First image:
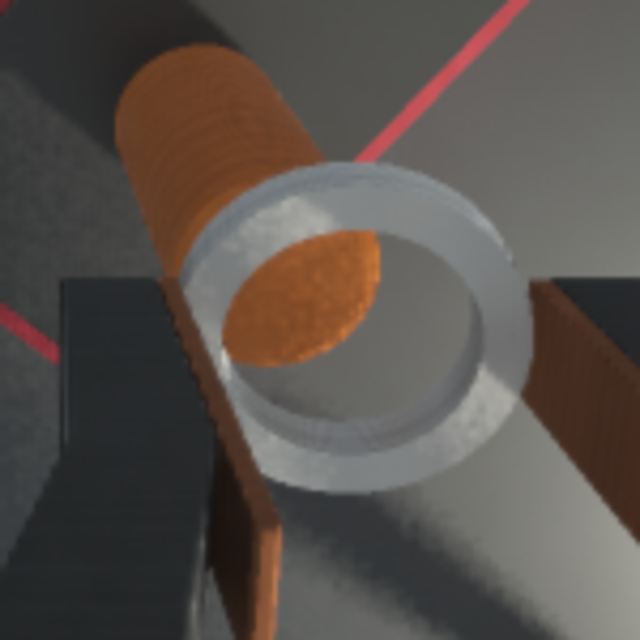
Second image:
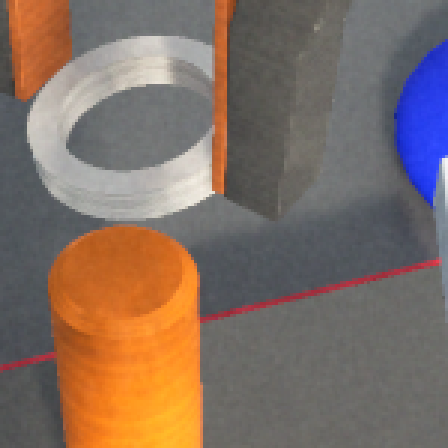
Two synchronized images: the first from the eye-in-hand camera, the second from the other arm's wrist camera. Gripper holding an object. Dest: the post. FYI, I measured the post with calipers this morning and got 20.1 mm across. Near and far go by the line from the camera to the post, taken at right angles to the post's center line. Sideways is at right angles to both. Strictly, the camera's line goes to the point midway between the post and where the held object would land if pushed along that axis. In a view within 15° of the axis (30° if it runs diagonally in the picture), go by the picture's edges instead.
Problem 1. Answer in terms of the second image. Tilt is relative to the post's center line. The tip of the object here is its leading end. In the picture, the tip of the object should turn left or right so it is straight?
left
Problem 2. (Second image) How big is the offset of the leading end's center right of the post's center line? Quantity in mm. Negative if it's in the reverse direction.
+4
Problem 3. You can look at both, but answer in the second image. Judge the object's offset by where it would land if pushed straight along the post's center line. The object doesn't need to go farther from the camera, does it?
No, it doesn't.
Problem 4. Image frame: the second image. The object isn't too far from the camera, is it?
Yes, it is.
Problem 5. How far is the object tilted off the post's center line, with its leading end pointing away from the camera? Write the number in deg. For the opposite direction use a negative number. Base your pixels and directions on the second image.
-1
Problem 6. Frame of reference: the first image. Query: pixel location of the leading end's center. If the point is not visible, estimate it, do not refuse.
(343, 315)
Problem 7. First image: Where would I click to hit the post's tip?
(280, 281)
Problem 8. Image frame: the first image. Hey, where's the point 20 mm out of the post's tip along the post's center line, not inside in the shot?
(333, 380)
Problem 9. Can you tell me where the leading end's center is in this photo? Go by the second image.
(144, 140)
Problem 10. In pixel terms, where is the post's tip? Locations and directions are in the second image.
(122, 271)
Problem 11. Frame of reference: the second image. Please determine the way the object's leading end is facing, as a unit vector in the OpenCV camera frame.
[0.18, 0.66, 0.73]
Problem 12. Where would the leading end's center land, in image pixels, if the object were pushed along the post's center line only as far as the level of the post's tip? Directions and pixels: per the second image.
(149, 244)
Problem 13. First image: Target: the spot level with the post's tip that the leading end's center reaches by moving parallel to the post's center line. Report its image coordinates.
(289, 223)
